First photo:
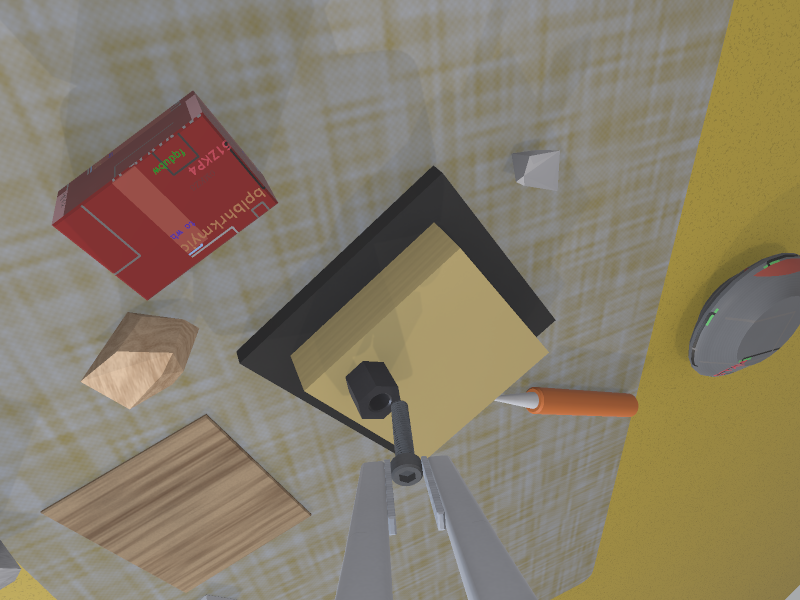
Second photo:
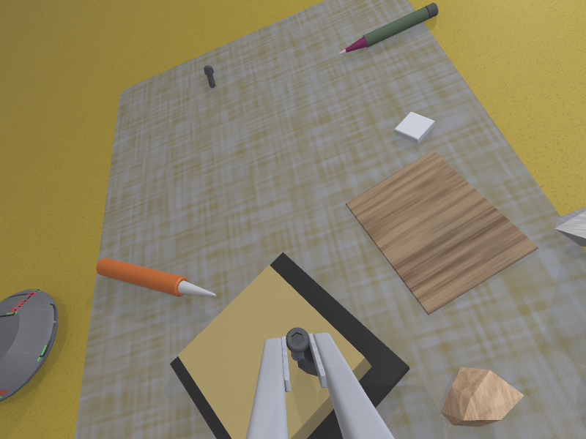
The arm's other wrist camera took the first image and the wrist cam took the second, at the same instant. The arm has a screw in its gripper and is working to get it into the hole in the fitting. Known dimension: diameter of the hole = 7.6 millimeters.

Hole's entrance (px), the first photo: [380, 403]
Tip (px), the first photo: [399, 406]
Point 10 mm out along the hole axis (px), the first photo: [391, 423]
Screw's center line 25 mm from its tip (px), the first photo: [405, 464]
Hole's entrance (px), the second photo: [311, 353]
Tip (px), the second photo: [297, 354]
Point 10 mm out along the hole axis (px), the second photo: [304, 348]
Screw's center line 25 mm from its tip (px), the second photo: [297, 341]
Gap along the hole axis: 4.5 mm
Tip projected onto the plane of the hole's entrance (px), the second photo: [300, 356]
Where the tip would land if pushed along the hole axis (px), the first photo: [394, 397]
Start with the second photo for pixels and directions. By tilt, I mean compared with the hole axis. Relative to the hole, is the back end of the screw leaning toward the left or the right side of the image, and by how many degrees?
Toward the right side, 18 degrees
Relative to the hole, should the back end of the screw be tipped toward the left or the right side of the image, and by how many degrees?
Toward the left side, 18 degrees
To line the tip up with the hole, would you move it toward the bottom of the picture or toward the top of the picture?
Up
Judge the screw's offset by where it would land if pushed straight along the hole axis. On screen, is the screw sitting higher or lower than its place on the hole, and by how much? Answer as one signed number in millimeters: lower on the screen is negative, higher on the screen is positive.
-1.0 mm
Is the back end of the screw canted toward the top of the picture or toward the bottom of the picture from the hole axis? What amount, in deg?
Down, 3°
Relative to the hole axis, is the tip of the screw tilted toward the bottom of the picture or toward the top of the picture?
Up
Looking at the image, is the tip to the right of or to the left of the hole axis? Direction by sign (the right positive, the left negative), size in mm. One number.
-5.2
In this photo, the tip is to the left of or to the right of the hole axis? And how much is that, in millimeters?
Left, 5.2 mm
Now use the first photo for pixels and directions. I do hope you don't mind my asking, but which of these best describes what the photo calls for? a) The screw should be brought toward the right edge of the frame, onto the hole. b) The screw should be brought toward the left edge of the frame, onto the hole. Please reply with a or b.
b
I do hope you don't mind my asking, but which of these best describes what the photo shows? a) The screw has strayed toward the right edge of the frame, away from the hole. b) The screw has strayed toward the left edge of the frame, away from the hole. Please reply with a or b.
a
